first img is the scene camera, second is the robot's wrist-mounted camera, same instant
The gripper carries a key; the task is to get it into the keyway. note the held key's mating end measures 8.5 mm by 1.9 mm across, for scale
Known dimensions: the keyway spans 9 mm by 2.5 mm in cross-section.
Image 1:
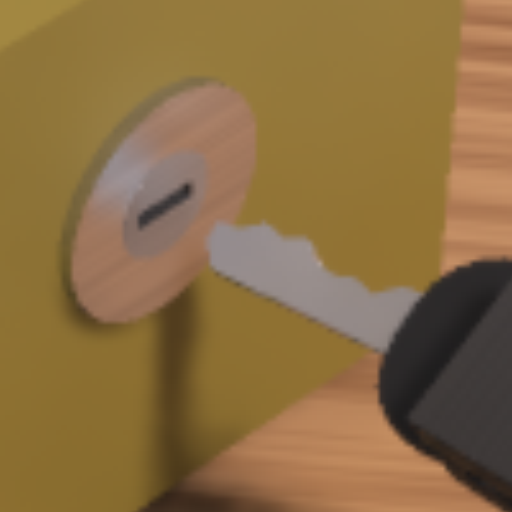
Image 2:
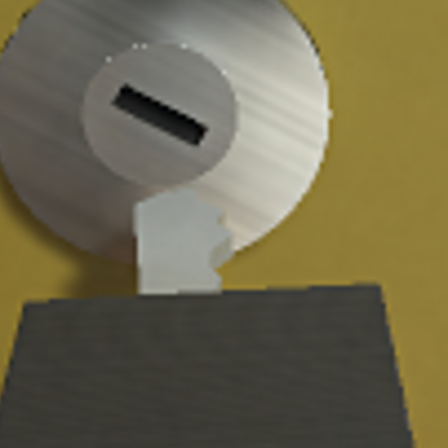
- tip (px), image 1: [216, 233]
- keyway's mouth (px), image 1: [165, 204]
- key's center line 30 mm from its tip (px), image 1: [403, 324]
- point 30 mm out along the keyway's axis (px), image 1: [353, 324]
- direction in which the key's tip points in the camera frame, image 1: [-0.71, -0.40, 0.58]
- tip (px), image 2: [180, 199]
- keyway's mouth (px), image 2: [160, 115]
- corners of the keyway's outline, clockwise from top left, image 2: [123, 83], [209, 127], [196, 148], [111, 104]
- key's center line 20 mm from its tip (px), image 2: [192, 283]
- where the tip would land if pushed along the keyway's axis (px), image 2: [180, 181]
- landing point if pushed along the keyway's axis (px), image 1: [193, 218]
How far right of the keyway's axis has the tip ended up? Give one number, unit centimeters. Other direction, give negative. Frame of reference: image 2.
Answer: 0.22
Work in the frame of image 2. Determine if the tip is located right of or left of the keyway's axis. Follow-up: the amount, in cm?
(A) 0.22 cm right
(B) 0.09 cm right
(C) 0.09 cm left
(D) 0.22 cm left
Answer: A
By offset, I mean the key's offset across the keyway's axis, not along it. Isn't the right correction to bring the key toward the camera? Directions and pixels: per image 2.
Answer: Yes
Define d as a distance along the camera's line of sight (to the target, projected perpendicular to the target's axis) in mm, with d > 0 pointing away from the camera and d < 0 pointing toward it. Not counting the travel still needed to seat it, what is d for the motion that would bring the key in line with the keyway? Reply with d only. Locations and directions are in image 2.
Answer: -6.6
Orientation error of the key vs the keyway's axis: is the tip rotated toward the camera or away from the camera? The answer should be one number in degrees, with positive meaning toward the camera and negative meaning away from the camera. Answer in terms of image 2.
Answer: -7
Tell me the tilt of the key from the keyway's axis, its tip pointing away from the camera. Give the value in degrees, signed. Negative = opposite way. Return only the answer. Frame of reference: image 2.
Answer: 7
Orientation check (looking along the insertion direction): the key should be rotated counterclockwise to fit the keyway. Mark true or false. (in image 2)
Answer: False
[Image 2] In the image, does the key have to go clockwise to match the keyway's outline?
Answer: Yes.
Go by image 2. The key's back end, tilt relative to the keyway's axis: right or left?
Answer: right
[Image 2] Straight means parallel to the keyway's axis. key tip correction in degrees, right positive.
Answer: 3
